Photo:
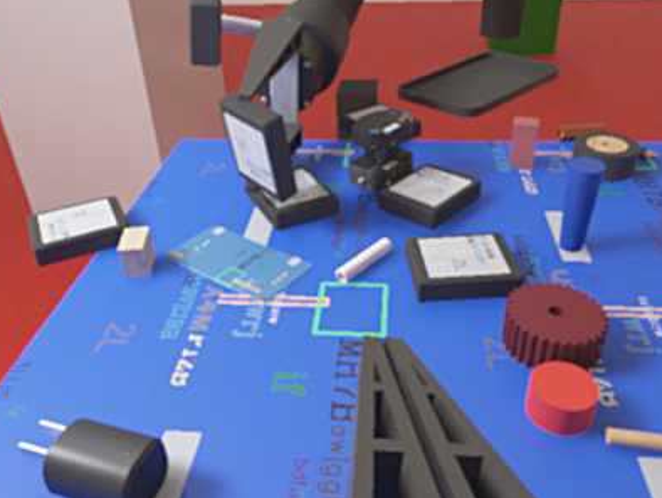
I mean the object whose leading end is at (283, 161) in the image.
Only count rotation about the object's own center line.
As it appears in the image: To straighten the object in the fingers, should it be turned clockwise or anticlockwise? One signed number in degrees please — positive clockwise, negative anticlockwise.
11.9
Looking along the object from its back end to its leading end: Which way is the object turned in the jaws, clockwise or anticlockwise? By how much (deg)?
Clockwise, 11.9°
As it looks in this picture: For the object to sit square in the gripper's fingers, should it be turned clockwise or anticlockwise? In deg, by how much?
Clockwise, 11.9°
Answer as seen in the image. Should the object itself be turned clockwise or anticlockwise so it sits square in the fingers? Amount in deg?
Clockwise, 11.9°
